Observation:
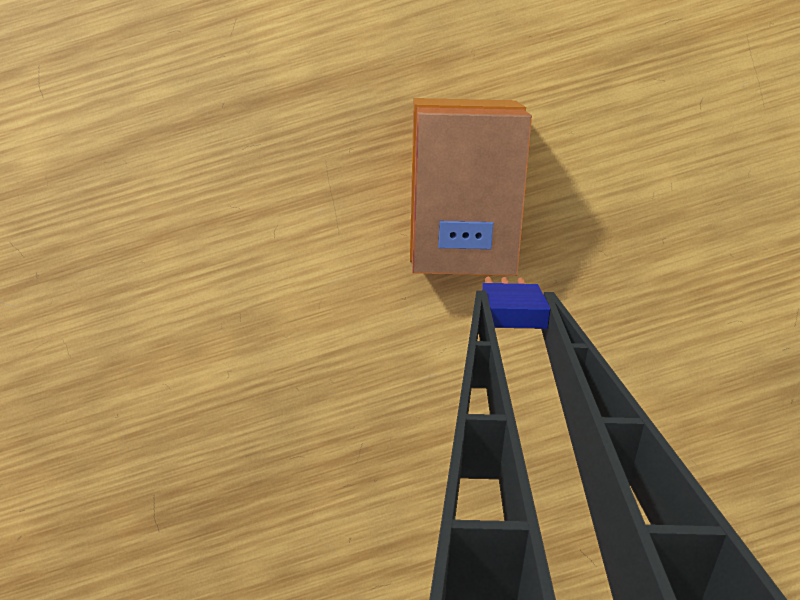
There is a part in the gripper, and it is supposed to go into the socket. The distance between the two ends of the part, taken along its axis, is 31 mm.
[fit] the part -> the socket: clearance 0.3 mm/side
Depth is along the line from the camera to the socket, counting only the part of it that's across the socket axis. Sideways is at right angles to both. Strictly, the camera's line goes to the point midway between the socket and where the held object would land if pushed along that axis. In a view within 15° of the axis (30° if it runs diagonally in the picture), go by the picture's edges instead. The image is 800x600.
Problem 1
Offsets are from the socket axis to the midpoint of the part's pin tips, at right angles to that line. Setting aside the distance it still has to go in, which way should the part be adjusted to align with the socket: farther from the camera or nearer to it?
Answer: Farther

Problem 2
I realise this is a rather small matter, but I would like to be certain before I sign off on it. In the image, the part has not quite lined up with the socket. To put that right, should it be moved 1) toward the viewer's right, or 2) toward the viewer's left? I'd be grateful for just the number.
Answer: 2

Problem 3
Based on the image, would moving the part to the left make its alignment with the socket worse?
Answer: No
